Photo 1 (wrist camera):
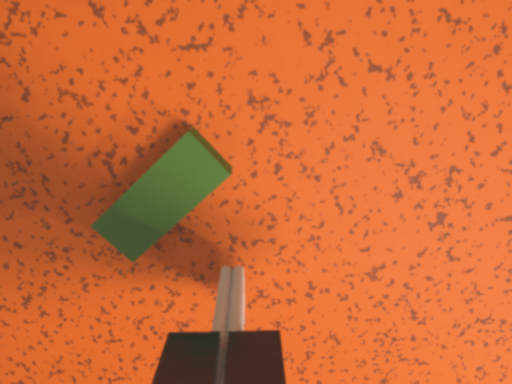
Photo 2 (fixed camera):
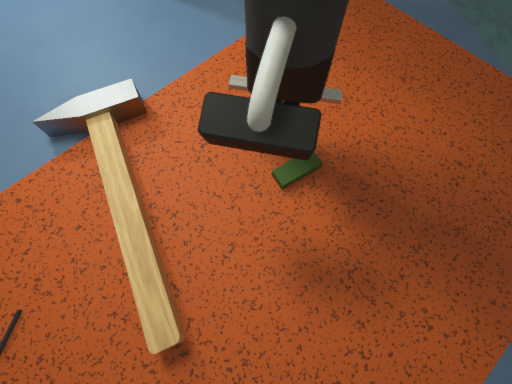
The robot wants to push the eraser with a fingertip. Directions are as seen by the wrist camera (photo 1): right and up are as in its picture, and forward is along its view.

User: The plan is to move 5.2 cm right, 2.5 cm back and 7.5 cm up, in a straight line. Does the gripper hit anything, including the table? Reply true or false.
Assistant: false

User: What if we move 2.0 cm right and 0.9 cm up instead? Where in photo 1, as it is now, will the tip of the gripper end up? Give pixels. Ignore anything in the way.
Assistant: [282, 261]
